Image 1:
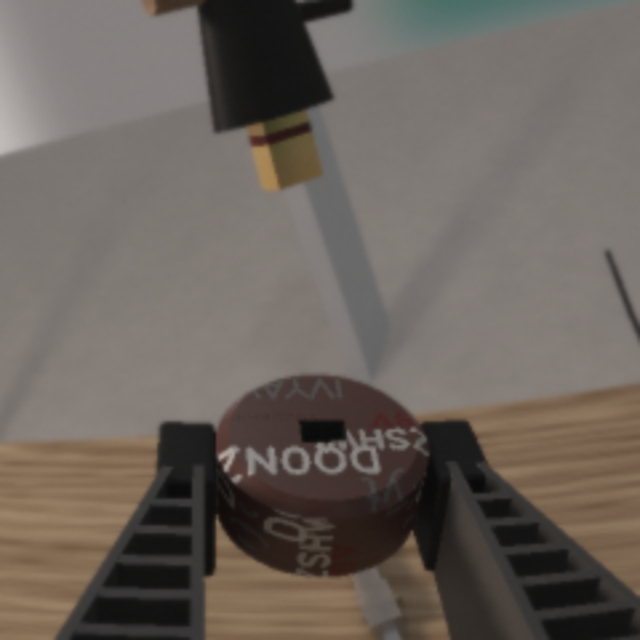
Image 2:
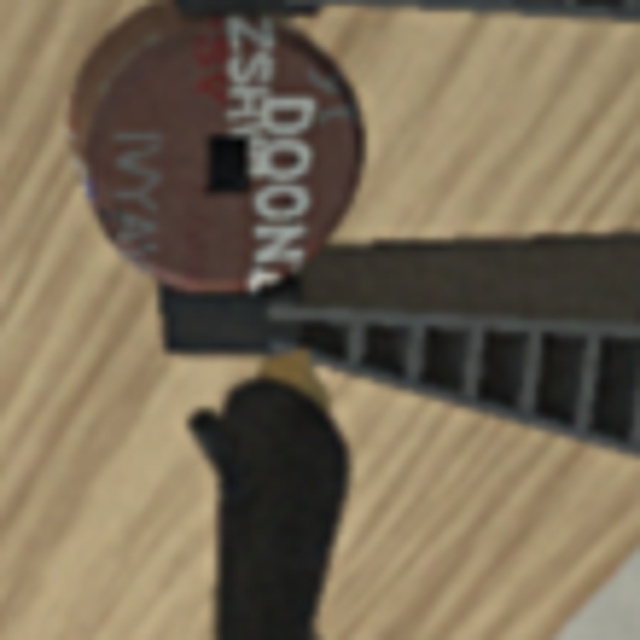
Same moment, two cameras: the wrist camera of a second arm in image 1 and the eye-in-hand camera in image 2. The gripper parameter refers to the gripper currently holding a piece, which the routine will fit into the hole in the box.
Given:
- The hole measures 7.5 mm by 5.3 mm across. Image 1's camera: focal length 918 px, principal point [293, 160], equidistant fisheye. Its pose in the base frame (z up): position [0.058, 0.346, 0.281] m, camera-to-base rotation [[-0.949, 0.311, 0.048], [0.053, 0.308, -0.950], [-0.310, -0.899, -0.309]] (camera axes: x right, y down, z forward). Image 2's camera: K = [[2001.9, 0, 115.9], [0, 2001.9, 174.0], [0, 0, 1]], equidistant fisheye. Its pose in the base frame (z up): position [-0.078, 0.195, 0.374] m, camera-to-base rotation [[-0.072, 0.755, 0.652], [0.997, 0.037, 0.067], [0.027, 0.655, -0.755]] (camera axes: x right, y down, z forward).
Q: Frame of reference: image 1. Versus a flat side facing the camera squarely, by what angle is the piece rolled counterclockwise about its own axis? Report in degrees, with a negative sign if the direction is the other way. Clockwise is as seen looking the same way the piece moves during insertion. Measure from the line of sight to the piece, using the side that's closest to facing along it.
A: +28.3

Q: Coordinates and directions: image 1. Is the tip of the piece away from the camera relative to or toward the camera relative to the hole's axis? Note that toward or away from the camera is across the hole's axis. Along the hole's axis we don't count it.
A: away

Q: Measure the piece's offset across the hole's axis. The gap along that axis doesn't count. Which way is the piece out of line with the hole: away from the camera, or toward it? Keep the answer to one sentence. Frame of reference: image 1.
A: It is out of line away from the camera.

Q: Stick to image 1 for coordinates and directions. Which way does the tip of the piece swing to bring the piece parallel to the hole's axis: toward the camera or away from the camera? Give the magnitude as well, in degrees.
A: away, 16.3 degrees

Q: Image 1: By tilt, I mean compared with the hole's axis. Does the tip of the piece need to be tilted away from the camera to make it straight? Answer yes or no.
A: yes

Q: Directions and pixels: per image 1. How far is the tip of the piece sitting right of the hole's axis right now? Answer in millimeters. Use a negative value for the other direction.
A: -7.8

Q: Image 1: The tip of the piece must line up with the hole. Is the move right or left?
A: right

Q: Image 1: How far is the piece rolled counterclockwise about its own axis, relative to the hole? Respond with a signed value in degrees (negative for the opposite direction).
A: +27.9

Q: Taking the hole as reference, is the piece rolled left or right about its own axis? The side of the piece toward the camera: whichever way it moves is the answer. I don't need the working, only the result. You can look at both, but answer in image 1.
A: right

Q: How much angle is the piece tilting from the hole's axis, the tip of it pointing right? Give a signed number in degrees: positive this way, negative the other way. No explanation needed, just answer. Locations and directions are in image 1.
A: +19.2

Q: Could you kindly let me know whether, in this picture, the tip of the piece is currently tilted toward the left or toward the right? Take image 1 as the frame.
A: The tip is tilted toward the right.

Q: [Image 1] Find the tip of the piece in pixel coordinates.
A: [293, 182]

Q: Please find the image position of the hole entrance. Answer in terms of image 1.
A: [323, 430]

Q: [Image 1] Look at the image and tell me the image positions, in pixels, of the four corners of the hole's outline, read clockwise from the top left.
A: [298, 420], [344, 419], [348, 441], [301, 442]

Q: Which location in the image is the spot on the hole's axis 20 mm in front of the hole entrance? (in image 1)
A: [334, 330]

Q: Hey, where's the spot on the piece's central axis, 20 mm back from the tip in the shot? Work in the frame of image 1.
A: [256, 41]

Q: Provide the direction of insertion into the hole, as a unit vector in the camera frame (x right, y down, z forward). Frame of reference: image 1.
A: [-0.07, 0.91, 0.42]

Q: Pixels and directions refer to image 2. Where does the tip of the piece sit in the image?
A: [295, 379]

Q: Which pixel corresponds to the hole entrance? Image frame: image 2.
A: [228, 164]

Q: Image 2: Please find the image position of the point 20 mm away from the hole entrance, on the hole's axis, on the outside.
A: [269, 225]

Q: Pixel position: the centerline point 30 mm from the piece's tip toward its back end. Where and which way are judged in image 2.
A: [265, 603]

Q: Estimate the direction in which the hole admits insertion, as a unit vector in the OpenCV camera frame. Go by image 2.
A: [-0.17, -0.33, 0.93]

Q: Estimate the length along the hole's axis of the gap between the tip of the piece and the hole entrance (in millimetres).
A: 43.0 mm

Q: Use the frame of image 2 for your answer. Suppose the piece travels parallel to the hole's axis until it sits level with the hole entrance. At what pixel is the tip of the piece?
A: [204, 224]

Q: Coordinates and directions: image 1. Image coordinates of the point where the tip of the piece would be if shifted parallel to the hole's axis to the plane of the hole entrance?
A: [275, 420]
